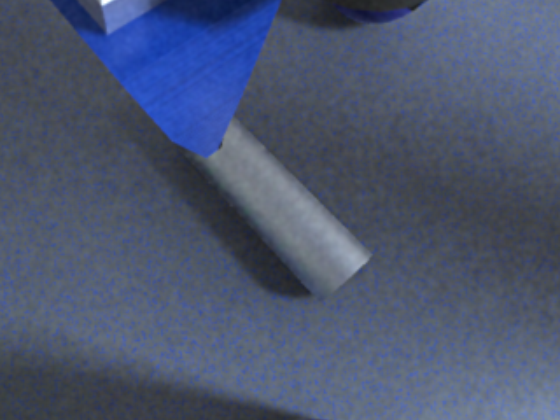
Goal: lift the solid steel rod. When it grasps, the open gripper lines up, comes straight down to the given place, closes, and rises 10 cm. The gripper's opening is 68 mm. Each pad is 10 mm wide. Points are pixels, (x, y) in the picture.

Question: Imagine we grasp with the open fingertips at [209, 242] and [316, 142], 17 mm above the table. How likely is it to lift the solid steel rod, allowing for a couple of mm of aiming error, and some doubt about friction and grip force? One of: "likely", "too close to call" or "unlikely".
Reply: too close to call
